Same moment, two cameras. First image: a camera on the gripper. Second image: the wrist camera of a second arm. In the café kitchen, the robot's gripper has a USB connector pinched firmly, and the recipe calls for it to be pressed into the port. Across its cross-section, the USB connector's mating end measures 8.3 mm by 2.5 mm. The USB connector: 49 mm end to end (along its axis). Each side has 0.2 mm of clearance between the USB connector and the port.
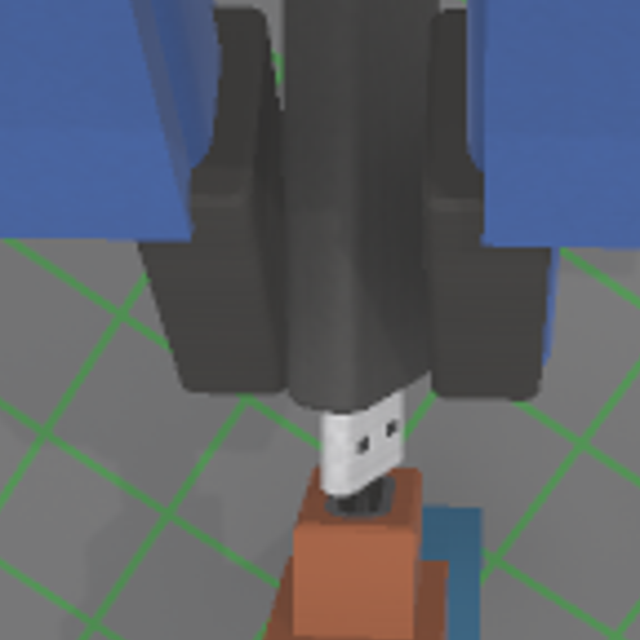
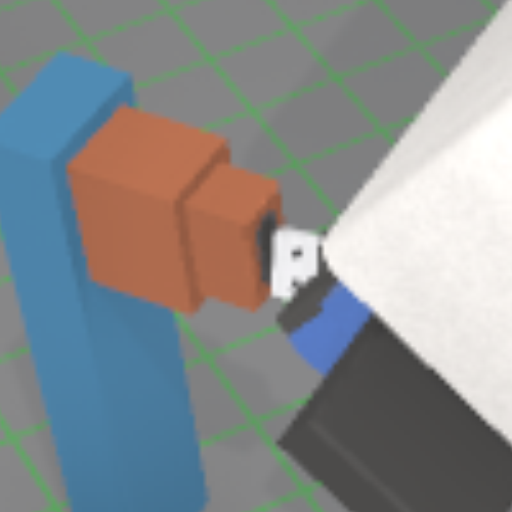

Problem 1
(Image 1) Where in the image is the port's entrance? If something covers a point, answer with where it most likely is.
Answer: (361, 494)
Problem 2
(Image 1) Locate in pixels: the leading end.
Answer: (363, 476)
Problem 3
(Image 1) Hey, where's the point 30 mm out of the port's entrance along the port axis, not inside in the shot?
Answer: (367, 64)
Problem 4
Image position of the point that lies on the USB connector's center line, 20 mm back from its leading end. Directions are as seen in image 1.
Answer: (362, 203)
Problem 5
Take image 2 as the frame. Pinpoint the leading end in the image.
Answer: (276, 261)
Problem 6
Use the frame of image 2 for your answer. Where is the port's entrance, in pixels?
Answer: (269, 248)
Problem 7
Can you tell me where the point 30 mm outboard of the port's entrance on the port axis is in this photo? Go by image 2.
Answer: (500, 326)
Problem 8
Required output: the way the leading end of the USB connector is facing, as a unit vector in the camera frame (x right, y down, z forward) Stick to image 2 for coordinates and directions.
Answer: [-0.89, -0.26, 0.37]
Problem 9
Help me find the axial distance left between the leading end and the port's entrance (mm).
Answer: 0.9
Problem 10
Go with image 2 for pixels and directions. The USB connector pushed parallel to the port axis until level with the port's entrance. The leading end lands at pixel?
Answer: (270, 259)
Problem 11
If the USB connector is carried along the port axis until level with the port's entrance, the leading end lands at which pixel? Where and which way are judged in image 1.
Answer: (363, 487)
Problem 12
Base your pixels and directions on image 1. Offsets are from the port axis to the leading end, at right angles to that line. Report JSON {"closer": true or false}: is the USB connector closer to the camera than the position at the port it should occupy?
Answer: {"closer": false}
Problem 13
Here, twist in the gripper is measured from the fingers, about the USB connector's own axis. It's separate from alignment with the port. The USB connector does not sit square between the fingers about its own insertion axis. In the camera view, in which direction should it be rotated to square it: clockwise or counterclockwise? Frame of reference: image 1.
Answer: Counterclockwise
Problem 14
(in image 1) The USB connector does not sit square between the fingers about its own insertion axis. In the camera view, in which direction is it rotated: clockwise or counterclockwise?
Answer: Clockwise
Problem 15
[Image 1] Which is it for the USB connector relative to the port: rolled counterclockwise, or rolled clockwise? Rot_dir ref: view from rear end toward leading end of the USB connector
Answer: Clockwise
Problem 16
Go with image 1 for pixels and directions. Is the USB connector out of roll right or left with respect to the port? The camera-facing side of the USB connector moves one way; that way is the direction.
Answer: Left
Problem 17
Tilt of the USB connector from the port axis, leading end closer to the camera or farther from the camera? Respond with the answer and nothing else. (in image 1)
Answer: Farther
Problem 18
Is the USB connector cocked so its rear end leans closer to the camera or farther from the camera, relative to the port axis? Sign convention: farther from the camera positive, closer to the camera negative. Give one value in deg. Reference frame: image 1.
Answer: -6
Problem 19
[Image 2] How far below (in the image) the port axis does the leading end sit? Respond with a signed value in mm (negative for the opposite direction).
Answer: 1.1
